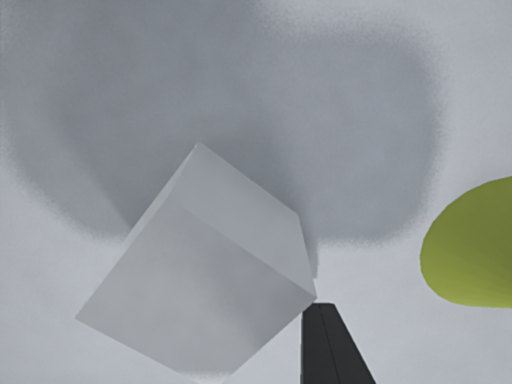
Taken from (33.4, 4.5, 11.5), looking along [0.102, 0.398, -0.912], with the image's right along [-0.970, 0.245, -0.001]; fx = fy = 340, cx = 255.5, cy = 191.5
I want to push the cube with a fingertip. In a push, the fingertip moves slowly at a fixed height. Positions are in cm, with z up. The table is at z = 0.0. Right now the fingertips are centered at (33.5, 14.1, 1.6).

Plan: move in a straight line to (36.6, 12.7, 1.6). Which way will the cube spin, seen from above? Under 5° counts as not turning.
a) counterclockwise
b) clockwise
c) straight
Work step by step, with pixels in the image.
The push goes from (316, 309) to (226, 296).
In the image, it goes mostly left.
The center of mass is at (205, 257). Projected to the push's height, it's at (208, 245).
The push's line passes below the center of mass.
Pushing left, below the center of mass, turns it clockwise.
Answer: b

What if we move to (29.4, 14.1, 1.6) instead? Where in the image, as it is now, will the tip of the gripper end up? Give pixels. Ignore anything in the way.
(427, 288)
